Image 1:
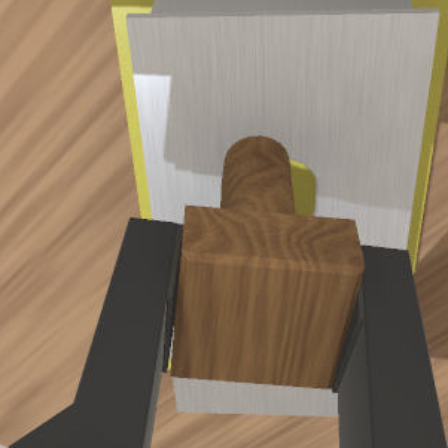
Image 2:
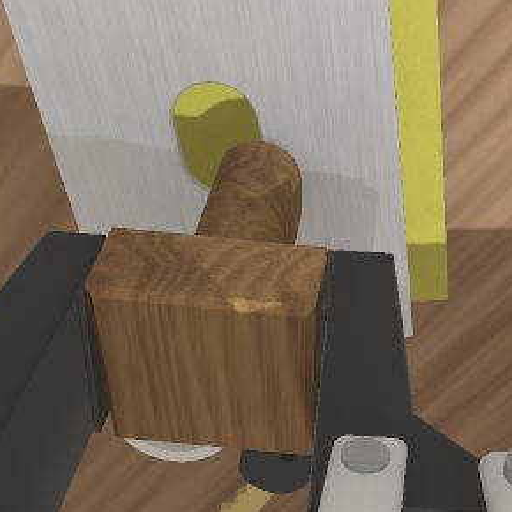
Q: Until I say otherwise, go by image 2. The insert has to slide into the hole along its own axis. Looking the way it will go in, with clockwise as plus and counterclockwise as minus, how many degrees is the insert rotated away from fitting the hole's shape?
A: +8.2°

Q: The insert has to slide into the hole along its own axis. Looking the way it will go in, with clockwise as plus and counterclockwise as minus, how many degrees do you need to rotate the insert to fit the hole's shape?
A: -8.2°

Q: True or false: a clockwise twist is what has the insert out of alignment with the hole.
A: True

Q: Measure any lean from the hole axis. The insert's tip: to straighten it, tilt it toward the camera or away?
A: Away, by 4.1°.

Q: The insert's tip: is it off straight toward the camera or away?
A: Toward, by 4.1°.

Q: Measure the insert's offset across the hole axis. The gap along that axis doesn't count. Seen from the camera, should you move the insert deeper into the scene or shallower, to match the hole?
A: Shallower

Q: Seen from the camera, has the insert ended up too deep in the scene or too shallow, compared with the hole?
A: Too deep

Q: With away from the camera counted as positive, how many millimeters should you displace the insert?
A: -4.9 mm

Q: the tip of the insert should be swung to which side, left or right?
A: left

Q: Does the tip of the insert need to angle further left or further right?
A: Further left

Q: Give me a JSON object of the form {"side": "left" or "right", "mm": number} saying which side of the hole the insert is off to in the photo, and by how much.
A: {"side": "right", "mm": 8.5}

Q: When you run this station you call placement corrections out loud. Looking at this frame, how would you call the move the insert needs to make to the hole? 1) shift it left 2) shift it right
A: 1

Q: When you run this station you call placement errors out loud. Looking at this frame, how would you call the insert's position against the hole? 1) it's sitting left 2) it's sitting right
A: 2
